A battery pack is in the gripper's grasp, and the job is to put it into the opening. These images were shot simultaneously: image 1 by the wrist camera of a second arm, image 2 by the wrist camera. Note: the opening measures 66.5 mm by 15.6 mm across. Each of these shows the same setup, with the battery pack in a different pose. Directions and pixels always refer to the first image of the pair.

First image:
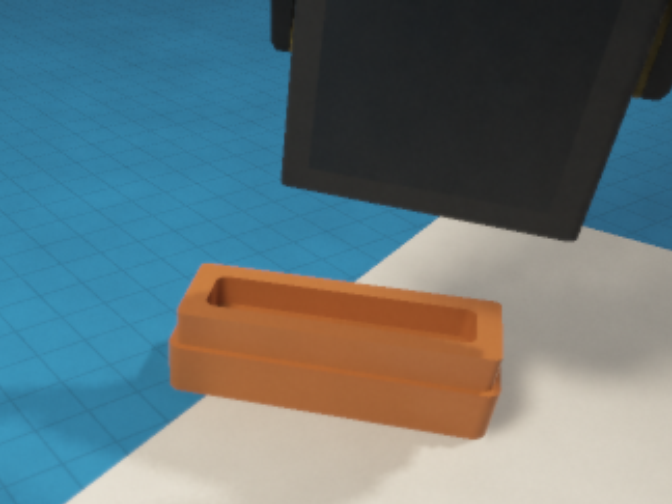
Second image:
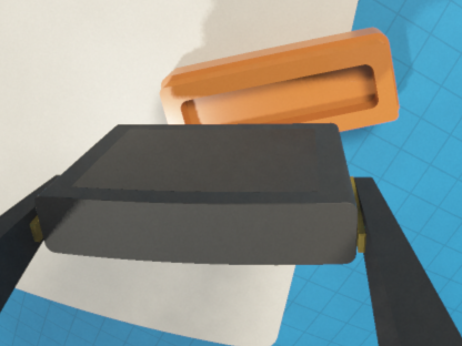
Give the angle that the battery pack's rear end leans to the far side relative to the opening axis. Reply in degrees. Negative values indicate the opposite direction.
-2
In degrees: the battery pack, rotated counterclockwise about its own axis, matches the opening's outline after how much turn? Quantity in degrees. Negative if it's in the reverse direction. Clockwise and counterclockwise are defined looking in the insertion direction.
+11
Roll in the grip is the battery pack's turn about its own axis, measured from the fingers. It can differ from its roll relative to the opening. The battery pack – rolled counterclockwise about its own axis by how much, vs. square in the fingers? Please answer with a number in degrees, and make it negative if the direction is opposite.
0
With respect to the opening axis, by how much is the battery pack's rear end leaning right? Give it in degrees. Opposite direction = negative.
0
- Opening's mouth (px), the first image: [339, 307]
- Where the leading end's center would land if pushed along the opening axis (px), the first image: [399, 315]

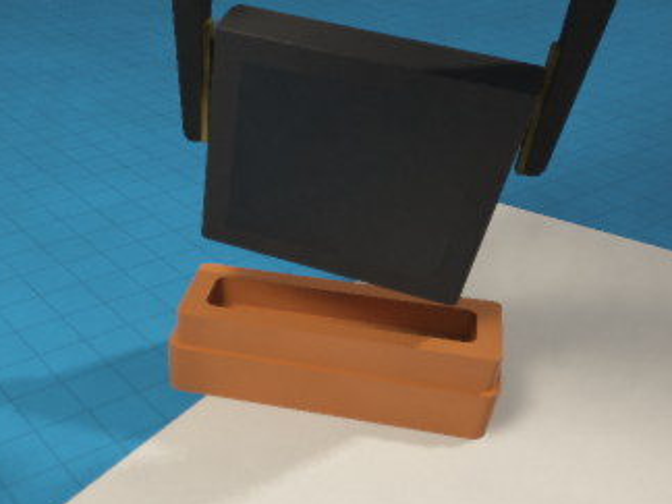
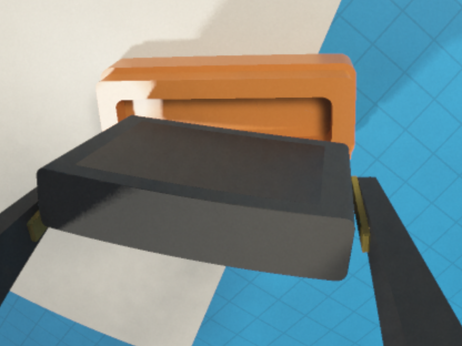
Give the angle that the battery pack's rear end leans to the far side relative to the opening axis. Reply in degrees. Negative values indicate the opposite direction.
-7
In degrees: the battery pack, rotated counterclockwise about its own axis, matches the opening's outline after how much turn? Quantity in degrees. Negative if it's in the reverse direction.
+7
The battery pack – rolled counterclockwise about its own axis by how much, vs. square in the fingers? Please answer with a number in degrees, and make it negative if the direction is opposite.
-7
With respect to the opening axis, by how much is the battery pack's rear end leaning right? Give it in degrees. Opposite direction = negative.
+4
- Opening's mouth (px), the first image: [339, 307]
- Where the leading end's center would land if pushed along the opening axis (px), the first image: [324, 296]

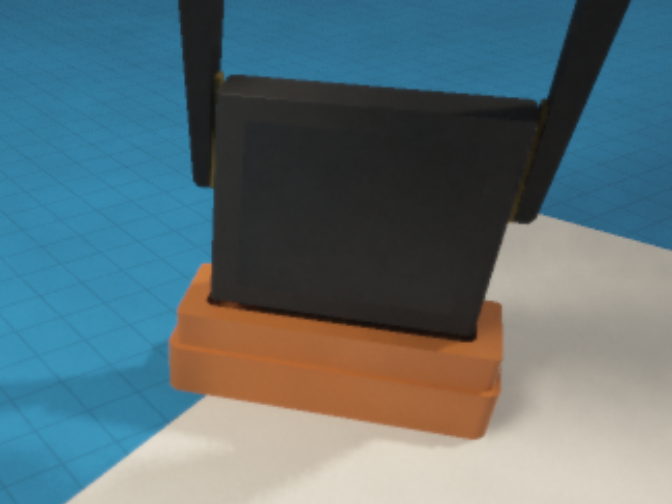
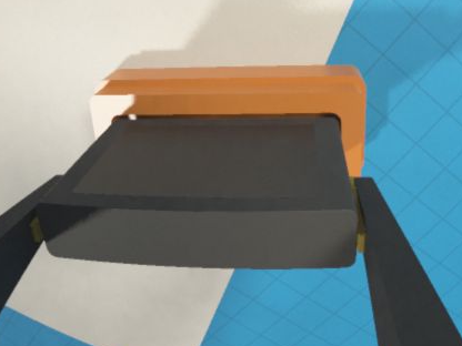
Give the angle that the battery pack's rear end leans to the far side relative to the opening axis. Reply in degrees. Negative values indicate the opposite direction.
0
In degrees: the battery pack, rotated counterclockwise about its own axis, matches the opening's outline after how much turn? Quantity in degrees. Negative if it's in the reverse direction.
0
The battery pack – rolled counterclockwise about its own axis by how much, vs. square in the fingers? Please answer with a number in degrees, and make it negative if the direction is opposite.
0
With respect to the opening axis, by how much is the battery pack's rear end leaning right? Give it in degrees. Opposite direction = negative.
0
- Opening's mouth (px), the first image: [339, 307]
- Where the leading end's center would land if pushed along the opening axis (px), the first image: [339, 307]

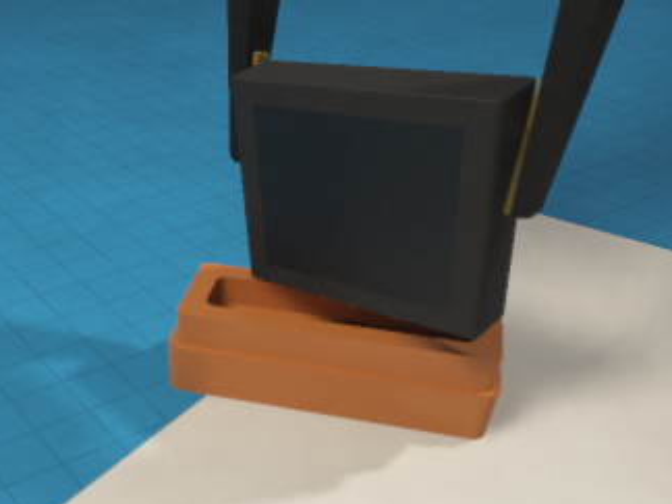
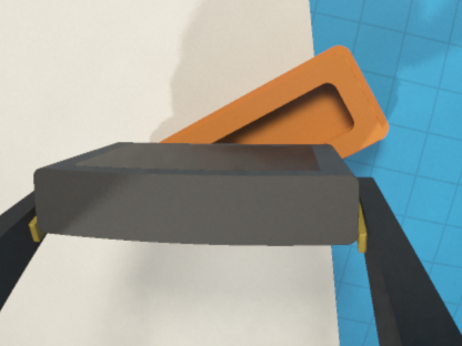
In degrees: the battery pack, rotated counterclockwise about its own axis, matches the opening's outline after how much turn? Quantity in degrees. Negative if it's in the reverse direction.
+28
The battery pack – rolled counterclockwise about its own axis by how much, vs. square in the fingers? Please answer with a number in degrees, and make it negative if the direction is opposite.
-1
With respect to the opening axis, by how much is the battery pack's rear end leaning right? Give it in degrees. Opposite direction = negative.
-9
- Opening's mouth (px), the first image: [339, 307]
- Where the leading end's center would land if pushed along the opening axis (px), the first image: [363, 312]

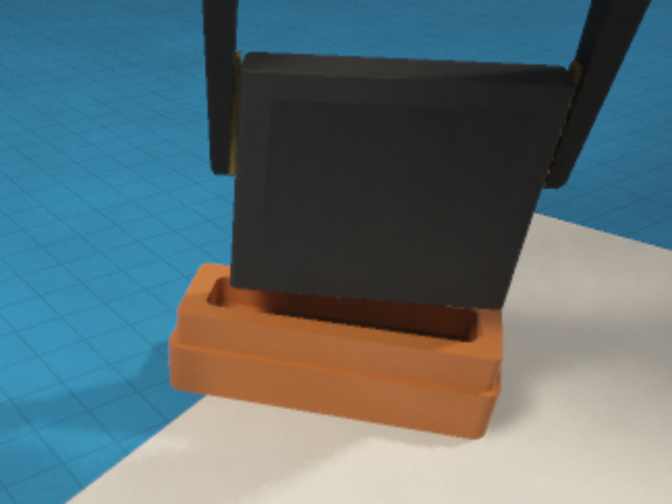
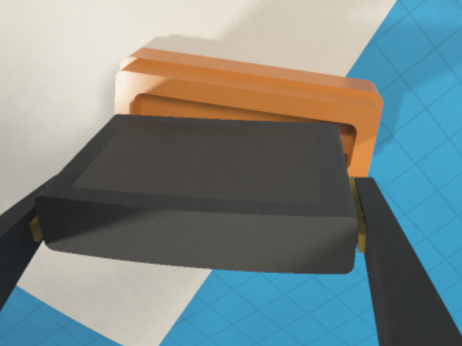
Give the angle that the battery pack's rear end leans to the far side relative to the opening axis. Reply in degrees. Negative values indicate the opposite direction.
0
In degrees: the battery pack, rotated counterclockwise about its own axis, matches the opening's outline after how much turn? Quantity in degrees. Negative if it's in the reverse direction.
-6
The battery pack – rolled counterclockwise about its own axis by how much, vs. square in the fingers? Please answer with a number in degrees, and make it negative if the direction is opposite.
-3
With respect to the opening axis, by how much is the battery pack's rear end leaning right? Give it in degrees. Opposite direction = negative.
0
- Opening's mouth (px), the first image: [339, 307]
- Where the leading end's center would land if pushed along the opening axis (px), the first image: [358, 309]
